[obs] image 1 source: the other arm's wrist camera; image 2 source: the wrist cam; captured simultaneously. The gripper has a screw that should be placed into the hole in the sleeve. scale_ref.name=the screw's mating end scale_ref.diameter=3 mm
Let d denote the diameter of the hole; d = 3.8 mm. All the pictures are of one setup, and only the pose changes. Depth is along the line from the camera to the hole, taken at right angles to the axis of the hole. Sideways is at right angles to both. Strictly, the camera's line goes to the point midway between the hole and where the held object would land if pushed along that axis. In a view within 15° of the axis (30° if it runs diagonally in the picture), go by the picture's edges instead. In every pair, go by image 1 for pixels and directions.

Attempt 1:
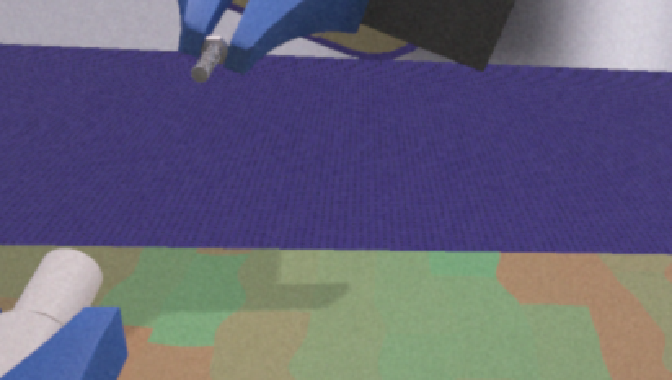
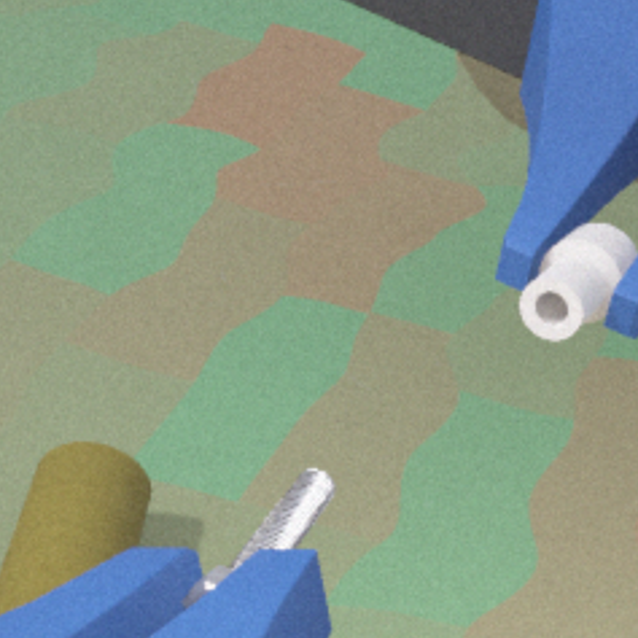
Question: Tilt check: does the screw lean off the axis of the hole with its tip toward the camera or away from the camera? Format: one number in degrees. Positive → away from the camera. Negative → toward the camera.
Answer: -9

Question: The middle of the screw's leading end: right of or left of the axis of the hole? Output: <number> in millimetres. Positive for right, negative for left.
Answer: 2.8

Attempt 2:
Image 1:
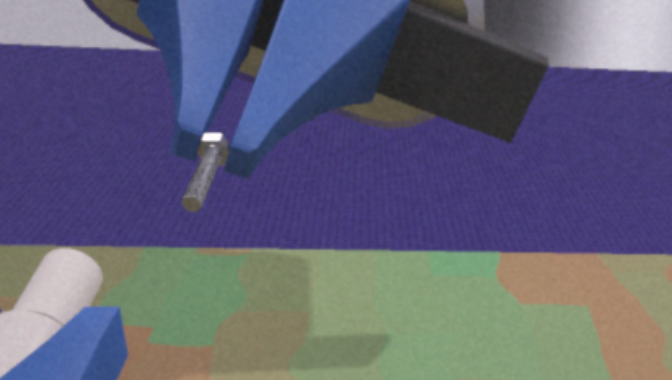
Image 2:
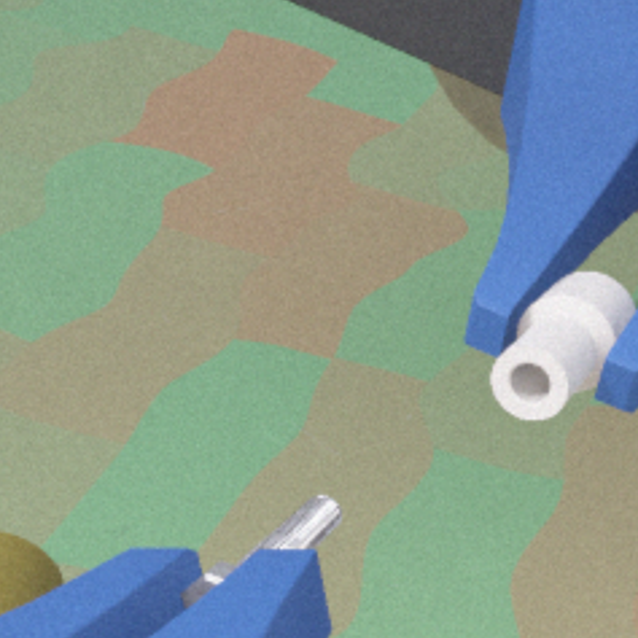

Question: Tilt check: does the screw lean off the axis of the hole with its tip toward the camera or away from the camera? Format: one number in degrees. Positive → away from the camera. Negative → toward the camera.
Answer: 0

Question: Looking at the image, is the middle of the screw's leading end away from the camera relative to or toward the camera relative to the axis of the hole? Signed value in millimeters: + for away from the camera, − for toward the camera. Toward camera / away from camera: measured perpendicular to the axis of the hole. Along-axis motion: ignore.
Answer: 1.2

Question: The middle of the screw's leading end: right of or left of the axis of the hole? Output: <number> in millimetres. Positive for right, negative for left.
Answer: 10.0

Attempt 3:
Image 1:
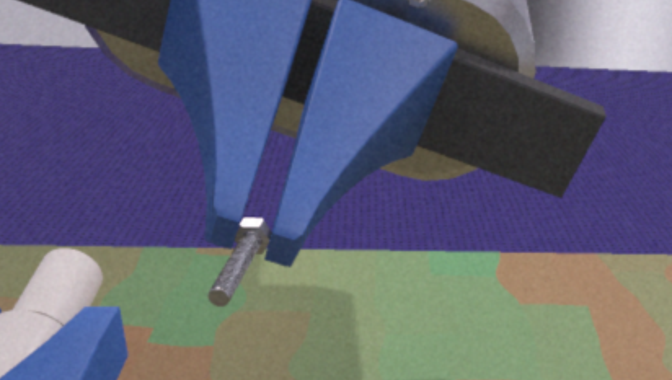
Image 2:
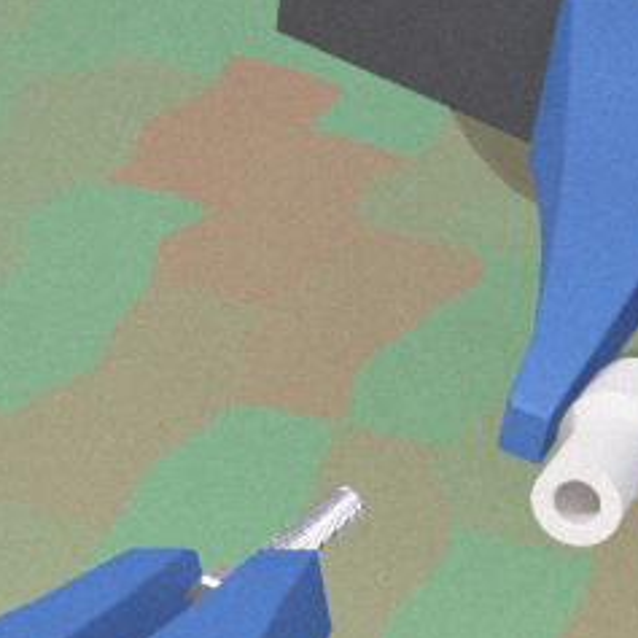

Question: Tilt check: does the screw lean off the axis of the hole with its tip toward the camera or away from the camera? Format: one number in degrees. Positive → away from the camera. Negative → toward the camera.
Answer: -2

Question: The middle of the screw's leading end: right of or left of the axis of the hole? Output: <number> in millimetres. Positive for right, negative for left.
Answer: 17.4

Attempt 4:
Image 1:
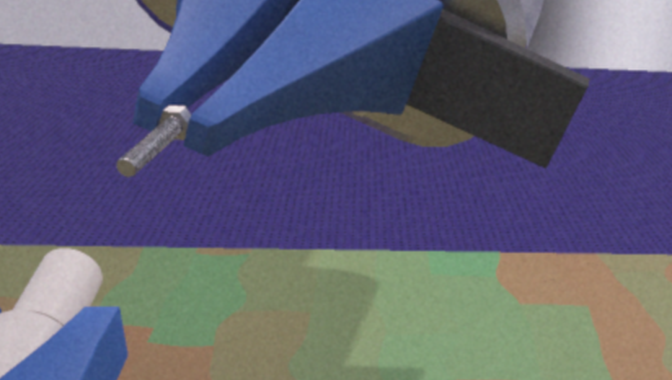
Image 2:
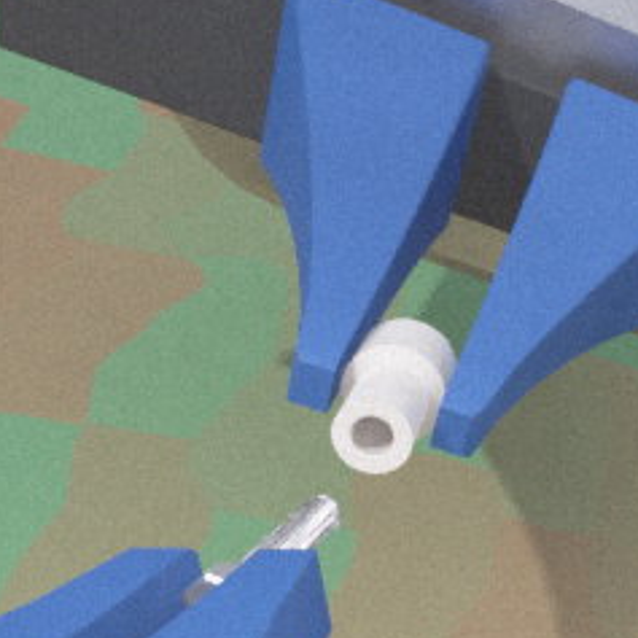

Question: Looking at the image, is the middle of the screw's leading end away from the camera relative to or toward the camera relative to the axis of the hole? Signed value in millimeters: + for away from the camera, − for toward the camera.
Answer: -1.4

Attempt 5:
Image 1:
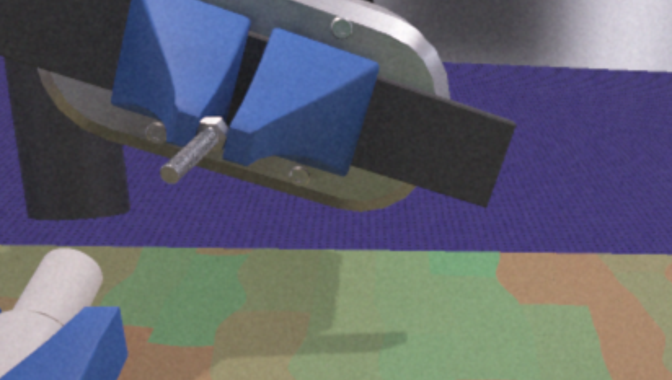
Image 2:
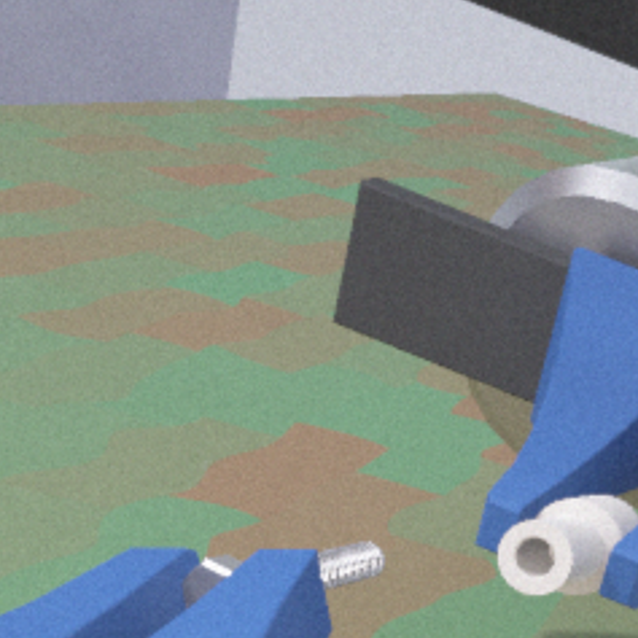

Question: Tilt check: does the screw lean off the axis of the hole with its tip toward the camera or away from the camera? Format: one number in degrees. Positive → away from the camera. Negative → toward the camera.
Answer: -1

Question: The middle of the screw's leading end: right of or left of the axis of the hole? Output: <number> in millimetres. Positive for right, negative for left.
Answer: 5.3
